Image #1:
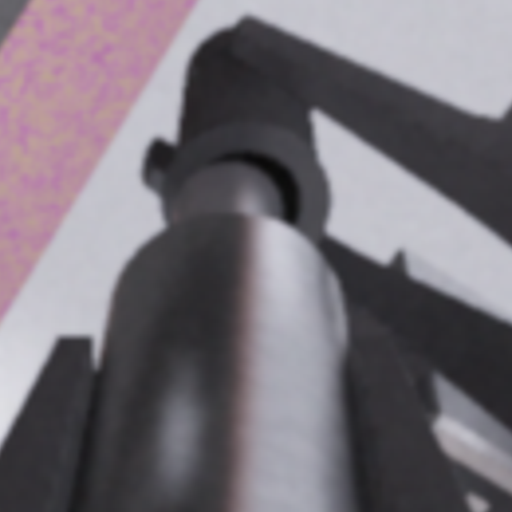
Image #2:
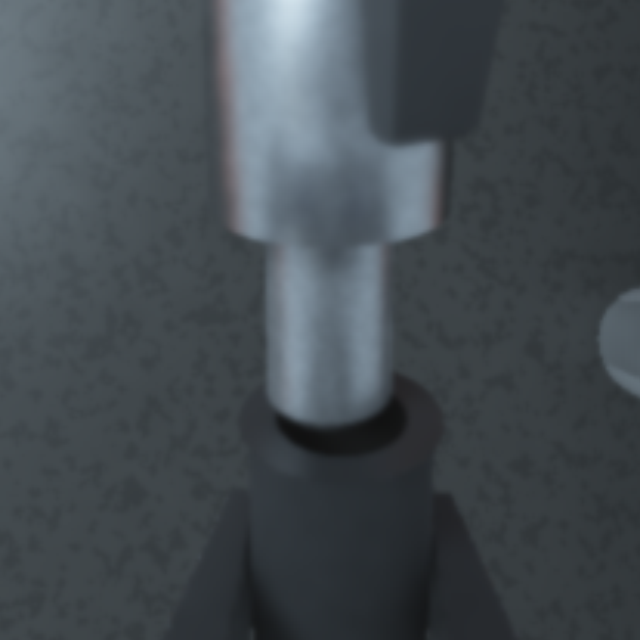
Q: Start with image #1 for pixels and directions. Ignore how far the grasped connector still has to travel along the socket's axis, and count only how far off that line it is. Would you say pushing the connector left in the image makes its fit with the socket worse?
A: Yes

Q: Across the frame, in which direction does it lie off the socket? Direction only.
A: left

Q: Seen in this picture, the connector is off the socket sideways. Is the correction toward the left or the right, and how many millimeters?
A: Toward the right, 1.4 mm
